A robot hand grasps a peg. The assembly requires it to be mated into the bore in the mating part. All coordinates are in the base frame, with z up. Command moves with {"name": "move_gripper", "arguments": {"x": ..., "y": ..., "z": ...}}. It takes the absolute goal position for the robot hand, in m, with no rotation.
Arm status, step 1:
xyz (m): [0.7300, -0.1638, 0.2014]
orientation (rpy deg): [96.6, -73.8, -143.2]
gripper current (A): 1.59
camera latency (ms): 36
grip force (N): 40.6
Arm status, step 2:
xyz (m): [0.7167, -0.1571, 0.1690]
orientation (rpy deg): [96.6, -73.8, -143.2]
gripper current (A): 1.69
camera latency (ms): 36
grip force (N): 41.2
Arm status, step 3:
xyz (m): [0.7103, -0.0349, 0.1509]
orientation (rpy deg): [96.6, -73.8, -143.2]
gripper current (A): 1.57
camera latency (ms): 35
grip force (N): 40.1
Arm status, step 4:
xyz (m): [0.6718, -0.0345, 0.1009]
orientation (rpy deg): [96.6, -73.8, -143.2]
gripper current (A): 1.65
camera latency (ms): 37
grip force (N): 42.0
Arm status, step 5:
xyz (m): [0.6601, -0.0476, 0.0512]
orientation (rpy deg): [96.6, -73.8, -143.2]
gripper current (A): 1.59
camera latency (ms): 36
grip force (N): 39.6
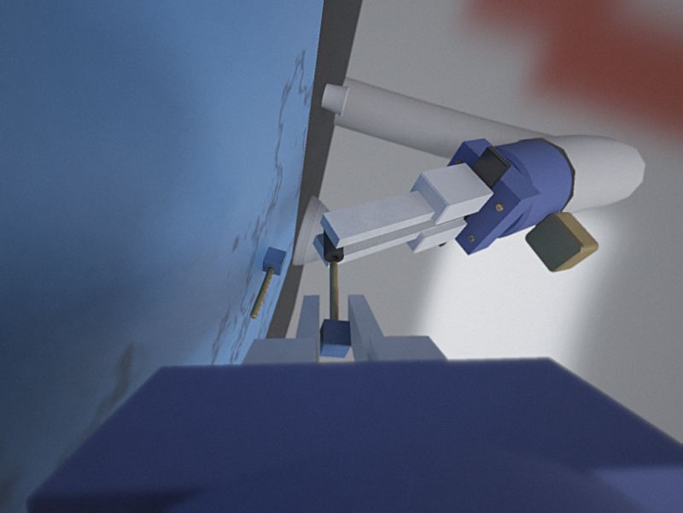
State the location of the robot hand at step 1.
[0.7300, -0.1638, 0.2014]

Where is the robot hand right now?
[0.6601, -0.0476, 0.0512]

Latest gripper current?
1.59 A
